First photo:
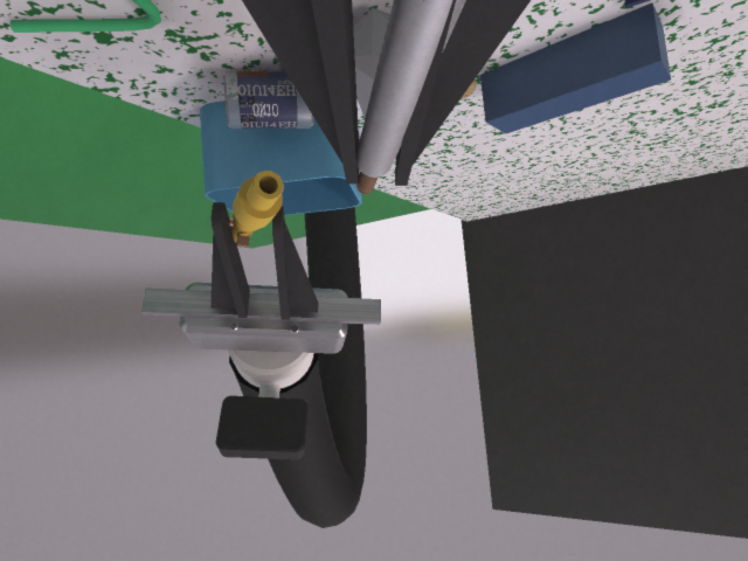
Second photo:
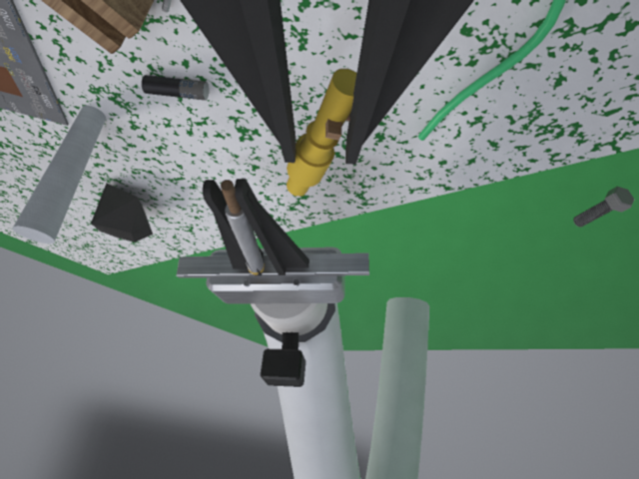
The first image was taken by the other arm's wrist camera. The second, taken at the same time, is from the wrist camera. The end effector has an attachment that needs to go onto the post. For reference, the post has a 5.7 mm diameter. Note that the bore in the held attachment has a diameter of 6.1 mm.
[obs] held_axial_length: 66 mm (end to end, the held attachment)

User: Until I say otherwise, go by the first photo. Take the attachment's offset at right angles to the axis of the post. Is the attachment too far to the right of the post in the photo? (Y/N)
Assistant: N
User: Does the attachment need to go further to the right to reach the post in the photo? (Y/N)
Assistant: Y
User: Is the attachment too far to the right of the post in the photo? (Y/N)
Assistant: N
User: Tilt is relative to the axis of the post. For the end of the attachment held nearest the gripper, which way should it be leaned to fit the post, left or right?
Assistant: right
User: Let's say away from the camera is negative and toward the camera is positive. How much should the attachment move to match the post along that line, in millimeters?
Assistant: -1 mm
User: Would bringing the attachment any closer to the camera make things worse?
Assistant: Yes
